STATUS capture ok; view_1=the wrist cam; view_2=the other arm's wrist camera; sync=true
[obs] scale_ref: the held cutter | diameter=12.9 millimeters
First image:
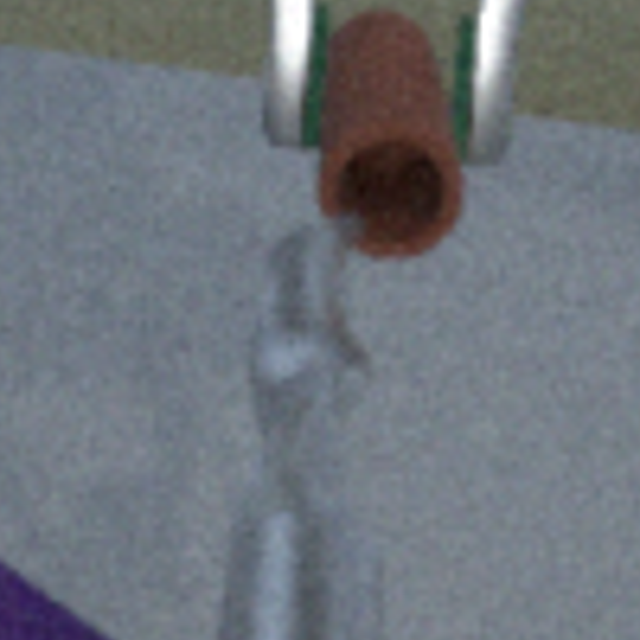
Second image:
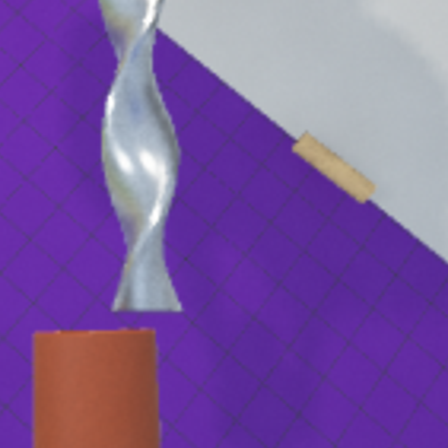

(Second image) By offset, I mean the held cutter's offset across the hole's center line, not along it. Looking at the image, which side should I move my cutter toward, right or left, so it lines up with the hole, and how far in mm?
Left, 8 mm
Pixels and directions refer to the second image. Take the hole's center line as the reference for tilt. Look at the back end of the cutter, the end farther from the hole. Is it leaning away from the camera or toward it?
Away
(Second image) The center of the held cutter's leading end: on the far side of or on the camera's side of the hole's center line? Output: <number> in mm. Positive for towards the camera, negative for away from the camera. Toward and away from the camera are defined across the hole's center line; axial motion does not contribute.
-7
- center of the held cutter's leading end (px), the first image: [317, 243]
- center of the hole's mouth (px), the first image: [390, 192]
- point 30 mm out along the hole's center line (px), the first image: [399, 295]
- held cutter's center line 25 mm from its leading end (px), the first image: [313, 350]
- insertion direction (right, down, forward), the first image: [0.06, -0.22, 0.97]
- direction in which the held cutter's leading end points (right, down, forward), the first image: [0.06, -0.29, 0.95]
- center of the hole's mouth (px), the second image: [94, 330]
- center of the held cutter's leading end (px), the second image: [148, 311]
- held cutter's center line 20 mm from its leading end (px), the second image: [141, 186]
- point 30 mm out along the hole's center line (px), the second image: [90, 131]
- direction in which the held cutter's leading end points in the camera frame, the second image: [0.03, 0.95, -0.32]
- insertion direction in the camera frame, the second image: [0.02, 0.97, -0.26]
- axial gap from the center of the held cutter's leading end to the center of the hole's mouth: 3 mm
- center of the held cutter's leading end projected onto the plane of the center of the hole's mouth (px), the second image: [148, 329]
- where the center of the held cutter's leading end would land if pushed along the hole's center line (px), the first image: [317, 235]
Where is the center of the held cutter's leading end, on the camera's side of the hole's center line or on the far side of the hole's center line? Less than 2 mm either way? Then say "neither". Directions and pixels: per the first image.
far side
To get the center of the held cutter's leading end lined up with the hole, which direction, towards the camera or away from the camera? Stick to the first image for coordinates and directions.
towards
